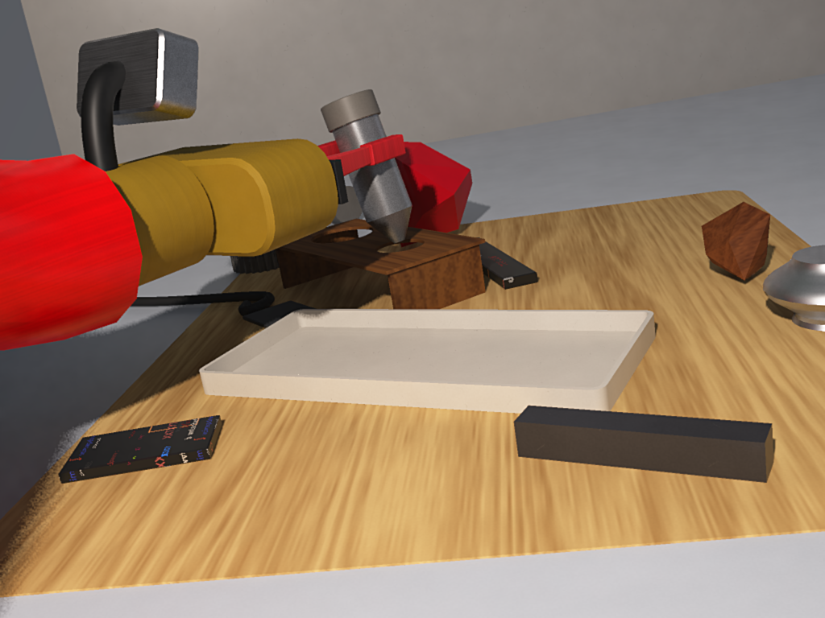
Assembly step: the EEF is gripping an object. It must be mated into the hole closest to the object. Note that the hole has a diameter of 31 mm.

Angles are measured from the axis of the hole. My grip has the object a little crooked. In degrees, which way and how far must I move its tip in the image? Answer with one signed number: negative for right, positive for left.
11.4°
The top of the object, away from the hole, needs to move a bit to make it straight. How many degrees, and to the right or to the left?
11.4° to the right
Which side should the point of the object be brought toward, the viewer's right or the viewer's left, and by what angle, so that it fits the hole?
The viewer's left, 11.4°
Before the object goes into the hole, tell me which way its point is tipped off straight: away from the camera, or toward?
Toward
